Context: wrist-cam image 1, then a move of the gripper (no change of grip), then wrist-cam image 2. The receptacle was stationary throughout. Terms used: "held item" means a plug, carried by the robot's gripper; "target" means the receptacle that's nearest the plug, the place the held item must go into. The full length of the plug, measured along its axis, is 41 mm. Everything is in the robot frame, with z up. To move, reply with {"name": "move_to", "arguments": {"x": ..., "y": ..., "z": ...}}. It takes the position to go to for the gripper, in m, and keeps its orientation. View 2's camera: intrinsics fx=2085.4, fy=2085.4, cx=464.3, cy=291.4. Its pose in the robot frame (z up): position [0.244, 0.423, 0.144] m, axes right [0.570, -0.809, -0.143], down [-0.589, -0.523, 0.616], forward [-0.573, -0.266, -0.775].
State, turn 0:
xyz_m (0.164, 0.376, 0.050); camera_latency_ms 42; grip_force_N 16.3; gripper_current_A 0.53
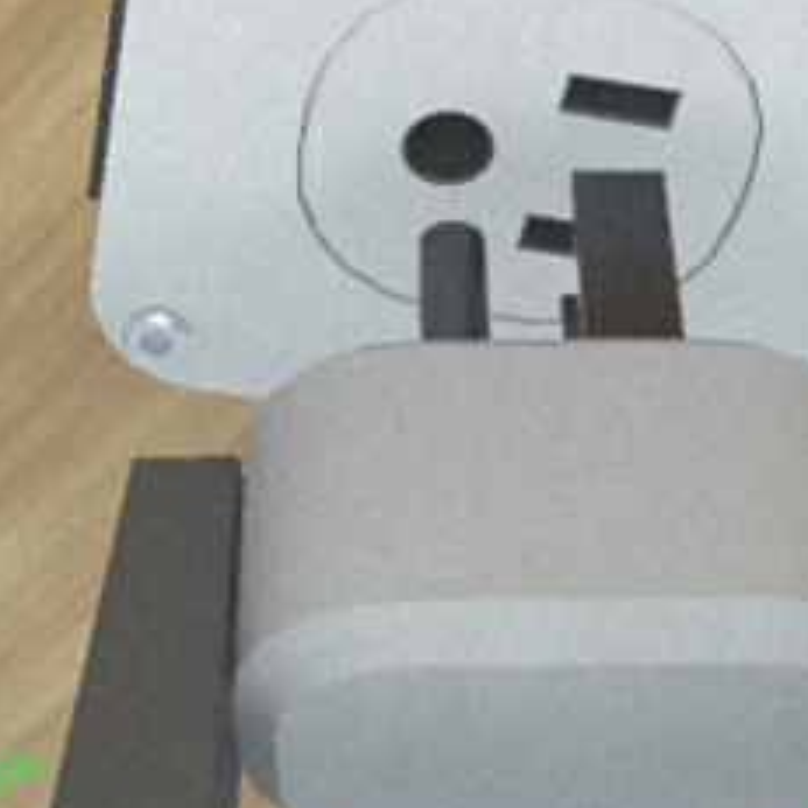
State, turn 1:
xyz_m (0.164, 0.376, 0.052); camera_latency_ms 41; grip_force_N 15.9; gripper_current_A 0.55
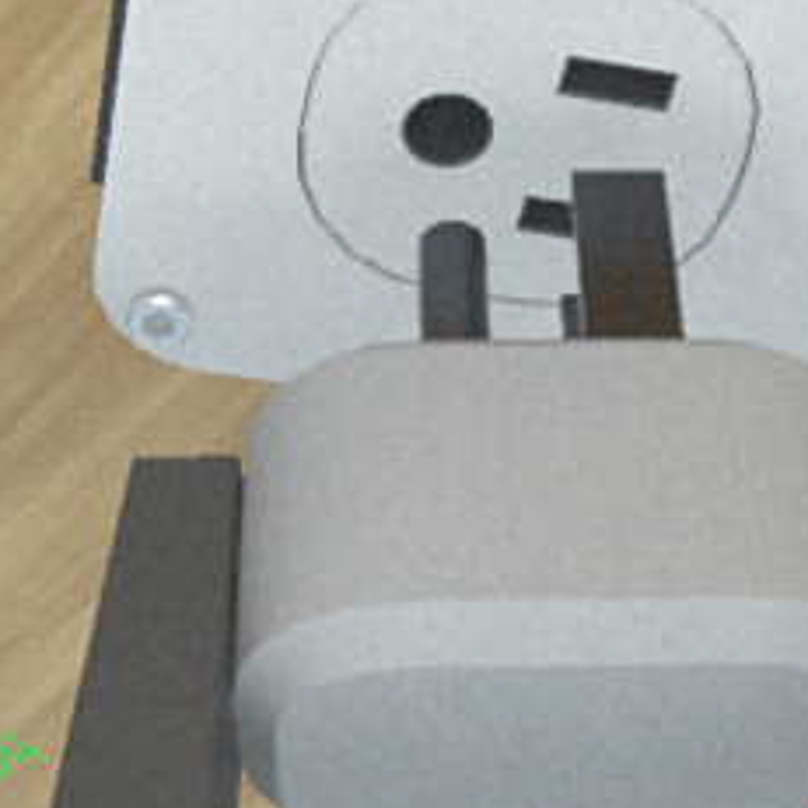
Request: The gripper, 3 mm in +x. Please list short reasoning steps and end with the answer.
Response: Now at (0.164, 0.376, 0.052)
Move by (0.003, 0.000, 0.000)
x: 0.164 + 0.003 = 0.167
y: 0.376 + 0.000 = 0.376
z: 0.052 + 0.000 = 0.052
Answer: {"name": "move_to", "arguments": {"x": 0.167, "y": 0.376, "z": 0.052}}
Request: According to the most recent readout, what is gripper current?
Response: 0.55 A
